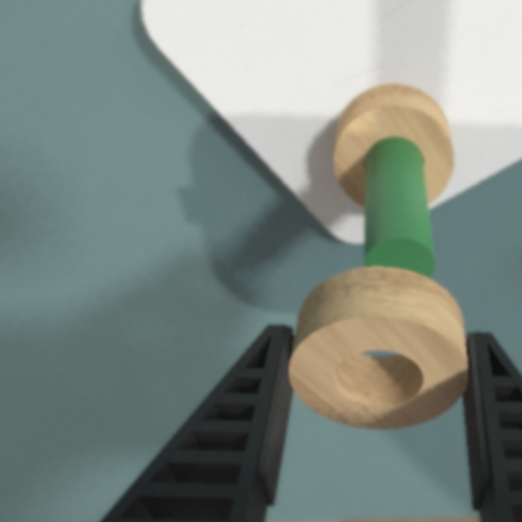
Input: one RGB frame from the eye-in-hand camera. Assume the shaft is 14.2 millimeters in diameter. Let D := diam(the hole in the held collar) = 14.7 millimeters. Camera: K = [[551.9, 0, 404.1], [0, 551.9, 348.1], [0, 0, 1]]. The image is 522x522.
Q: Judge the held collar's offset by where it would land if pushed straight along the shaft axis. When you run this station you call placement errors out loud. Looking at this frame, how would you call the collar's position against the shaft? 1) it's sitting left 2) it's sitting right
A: 1
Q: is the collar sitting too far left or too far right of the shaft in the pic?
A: too far left
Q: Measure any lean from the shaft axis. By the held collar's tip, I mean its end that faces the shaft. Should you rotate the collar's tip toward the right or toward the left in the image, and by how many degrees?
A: Toward the left, 2°
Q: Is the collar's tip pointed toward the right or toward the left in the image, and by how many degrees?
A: Toward the right, 2°
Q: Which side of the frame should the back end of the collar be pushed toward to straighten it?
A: Right
